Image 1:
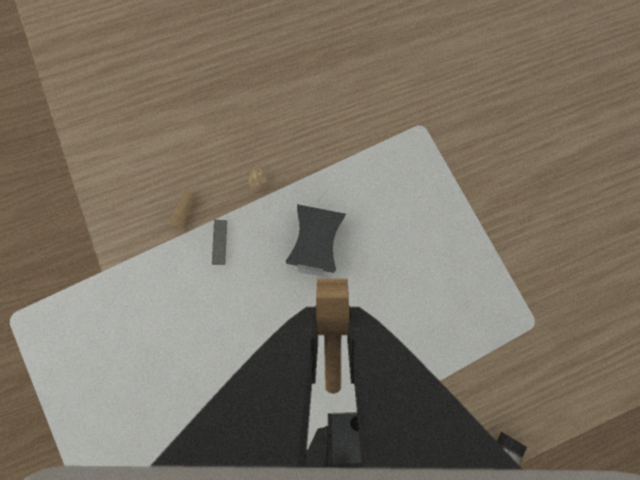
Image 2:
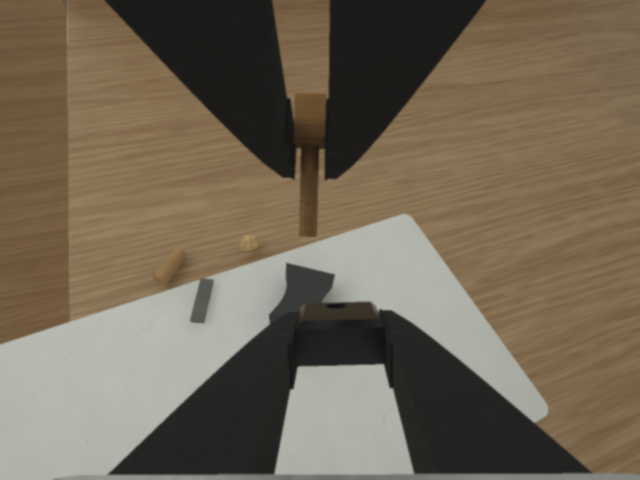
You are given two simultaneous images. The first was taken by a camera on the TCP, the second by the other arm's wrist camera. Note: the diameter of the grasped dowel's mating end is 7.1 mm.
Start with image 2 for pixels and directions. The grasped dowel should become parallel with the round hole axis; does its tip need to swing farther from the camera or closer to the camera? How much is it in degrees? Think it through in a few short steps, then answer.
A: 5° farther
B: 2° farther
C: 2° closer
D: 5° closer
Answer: Tip at (307, 236)
50 mm back along its center line: (311, 106)
If it were straight, that would be at (303, 105)
The difference has a component of 1.1 px farther from the camera
At about 0.61 px/mm, that's 1.1 / 0.61 = 1.8 mm
Its tail end leans asin(1.8 / 50) = 2° that way, so its tip points closer to the camera
So: B
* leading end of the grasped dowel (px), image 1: (333, 387)
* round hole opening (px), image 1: (358, 423)
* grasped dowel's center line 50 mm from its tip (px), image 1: (332, 294)
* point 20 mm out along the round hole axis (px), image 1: (357, 396)
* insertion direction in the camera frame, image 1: [0.08, 0.85, 0.53]
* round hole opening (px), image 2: (336, 305)
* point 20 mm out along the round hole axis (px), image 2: (334, 256)
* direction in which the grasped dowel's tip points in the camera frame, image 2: [-0.03, 1.00, 0.07]
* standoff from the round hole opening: 28.7 mm
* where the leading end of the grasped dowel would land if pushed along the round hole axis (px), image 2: (310, 307)
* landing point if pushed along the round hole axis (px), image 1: (337, 426)
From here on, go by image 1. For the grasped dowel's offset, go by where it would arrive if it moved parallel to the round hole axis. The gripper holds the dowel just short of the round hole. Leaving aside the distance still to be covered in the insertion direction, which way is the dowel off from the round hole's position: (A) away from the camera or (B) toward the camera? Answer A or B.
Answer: B
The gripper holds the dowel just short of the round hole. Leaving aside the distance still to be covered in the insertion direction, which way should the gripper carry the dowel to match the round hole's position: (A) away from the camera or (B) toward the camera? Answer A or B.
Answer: A
